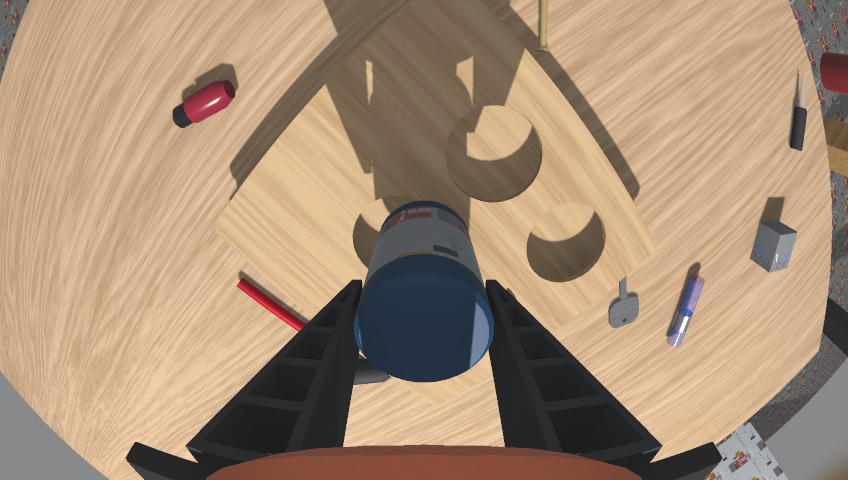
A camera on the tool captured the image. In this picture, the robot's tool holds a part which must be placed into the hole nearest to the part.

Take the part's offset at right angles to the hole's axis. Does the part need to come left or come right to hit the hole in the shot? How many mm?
Left, 13.0 mm

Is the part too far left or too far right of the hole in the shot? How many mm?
Right, 13.0 mm
